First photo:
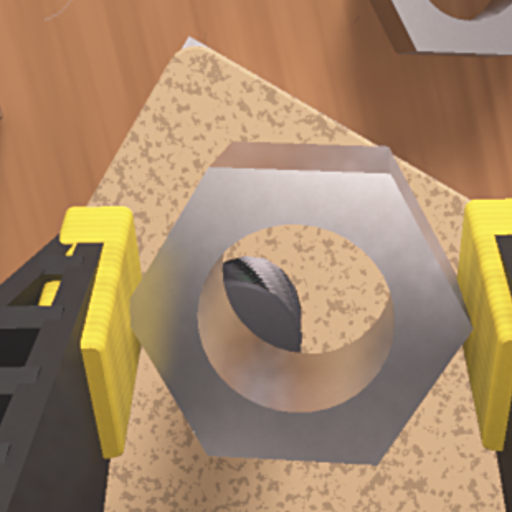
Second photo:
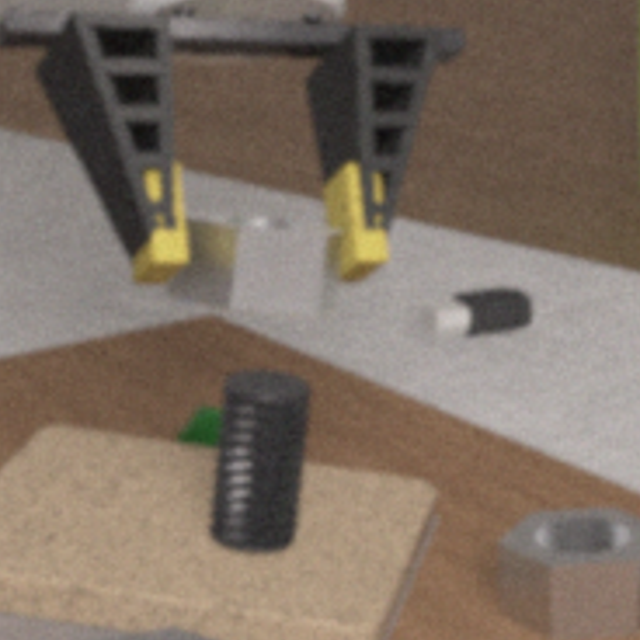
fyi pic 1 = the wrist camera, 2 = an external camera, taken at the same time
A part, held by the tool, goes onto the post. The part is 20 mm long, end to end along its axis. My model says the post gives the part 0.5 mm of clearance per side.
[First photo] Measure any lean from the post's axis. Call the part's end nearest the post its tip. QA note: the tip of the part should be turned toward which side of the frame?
Left
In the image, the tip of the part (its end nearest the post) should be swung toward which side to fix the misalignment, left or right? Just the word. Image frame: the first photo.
left
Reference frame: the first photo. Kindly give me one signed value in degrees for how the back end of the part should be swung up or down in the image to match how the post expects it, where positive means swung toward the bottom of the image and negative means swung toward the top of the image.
-10°
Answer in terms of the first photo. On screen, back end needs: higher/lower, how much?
Higher, 10°
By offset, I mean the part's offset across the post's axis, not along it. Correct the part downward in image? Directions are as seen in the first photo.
Yes
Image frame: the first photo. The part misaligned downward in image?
No
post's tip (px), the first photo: (235, 347)
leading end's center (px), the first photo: (306, 273)
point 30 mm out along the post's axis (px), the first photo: (222, 389)
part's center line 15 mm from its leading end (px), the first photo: (298, 306)
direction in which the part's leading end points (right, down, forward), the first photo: [0.08, -0.21, 0.97]
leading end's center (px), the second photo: (251, 303)
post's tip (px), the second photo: (268, 383)
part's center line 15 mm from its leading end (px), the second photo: (258, 244)
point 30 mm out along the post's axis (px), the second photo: (279, 273)
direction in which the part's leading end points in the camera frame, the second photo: [-0.12, 0.99, 0.02]
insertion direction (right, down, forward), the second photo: [-0.12, 0.97, 0.21]
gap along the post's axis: 27.1 mm
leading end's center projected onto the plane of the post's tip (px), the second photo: (241, 406)
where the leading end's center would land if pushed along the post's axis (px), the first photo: (304, 254)
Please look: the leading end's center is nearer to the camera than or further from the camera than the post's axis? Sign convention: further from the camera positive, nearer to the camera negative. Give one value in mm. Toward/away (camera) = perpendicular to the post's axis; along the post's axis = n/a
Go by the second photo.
-19.4
